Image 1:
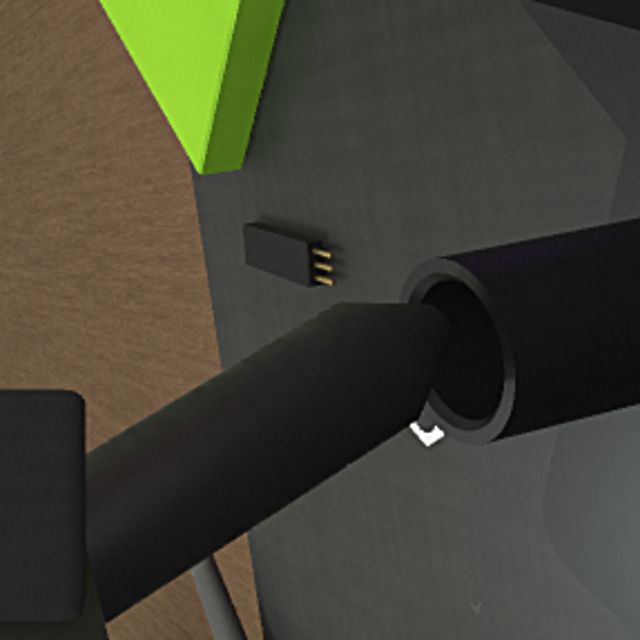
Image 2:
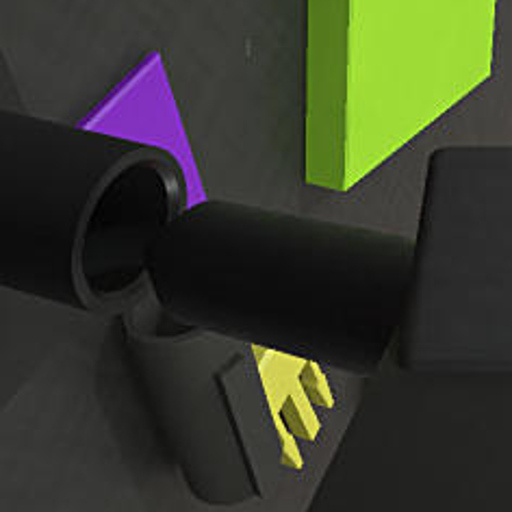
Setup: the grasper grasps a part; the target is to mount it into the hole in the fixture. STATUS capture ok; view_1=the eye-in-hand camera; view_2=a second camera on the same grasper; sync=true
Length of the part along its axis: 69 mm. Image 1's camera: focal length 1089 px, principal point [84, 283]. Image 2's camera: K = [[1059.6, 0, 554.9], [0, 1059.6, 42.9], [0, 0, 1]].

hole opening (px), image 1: [451, 351]
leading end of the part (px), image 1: [436, 323]
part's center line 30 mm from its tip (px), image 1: [145, 505]
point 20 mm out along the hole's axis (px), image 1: [241, 399]
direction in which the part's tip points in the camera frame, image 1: [0.84, -0.46, 0.27]
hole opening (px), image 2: [133, 230]
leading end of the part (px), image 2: [158, 249]
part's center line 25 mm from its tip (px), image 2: [346, 296]
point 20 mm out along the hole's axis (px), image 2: [317, 279]
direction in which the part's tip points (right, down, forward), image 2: [-0.84, -0.05, 0.53]
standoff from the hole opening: 1.5 mm
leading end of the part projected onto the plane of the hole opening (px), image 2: [145, 246]
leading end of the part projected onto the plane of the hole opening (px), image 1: [451, 320]
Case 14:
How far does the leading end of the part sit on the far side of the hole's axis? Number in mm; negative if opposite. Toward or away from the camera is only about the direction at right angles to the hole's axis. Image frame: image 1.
-1.3
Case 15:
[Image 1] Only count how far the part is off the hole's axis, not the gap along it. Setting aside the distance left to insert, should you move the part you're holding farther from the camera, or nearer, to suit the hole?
Farther
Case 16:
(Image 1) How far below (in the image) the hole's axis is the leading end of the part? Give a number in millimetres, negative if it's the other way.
-2.6
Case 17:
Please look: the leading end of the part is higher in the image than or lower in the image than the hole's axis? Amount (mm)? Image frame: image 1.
higher, 2.6 mm
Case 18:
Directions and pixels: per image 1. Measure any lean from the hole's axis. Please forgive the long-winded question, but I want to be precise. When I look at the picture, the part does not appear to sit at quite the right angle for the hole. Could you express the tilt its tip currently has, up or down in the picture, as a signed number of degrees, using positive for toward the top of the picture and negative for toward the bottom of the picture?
+17°
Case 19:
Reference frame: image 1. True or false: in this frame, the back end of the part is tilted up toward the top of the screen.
False
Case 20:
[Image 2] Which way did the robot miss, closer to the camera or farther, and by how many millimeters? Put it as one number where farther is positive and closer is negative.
+2.7 mm
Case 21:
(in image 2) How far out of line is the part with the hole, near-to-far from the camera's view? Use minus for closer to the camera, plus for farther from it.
+2.7 mm
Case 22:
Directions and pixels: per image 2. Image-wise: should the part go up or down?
Up
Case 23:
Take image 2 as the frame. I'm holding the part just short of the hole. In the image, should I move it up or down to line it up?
up
